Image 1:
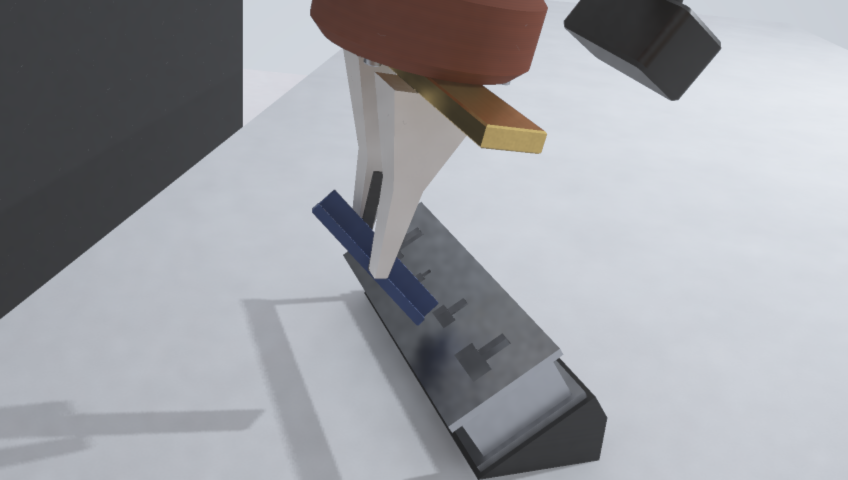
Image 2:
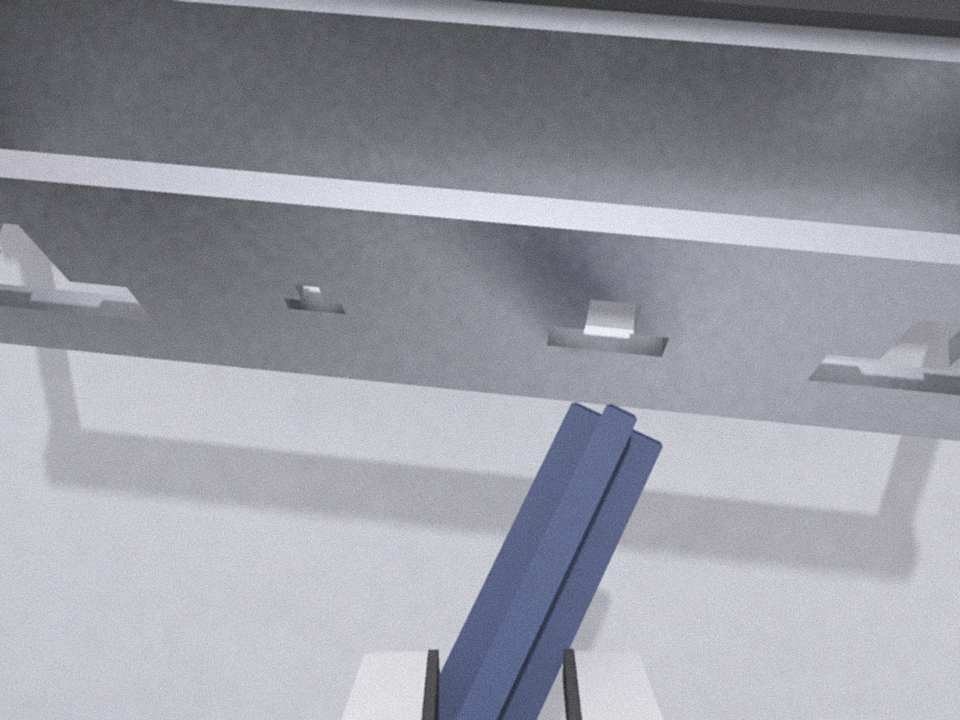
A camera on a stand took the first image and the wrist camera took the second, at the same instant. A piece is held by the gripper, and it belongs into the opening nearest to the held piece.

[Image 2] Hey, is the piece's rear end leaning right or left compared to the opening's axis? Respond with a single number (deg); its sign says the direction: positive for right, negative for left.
-21
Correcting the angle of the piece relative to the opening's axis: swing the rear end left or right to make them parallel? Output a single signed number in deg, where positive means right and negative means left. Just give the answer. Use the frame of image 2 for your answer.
21
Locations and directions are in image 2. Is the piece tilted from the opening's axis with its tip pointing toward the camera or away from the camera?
toward
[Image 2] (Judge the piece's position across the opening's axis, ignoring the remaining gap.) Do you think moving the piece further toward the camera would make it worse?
No
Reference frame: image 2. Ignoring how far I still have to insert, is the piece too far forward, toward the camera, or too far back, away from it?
It's too far back.
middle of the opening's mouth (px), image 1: (451,310)
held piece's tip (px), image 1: (427,312)
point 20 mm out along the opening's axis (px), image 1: (425,268)
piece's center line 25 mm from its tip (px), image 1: (377,259)
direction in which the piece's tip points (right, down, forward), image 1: [0.66, 0.73, 0.17]
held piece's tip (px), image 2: (619,418)
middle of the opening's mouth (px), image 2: (609,328)
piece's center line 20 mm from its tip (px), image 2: (533,599)
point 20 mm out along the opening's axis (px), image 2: (594,531)
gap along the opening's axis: 6.5 mm
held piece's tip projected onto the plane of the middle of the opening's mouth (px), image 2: (623,359)
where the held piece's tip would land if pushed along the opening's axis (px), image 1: (435,326)
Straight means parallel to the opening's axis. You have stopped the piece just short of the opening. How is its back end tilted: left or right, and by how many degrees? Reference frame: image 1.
Left, 9°
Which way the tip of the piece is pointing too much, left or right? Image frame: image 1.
It points too much to the right.
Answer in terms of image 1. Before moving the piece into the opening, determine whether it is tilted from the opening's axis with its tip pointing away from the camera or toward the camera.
toward
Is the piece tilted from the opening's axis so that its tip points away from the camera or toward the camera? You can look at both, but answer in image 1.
toward
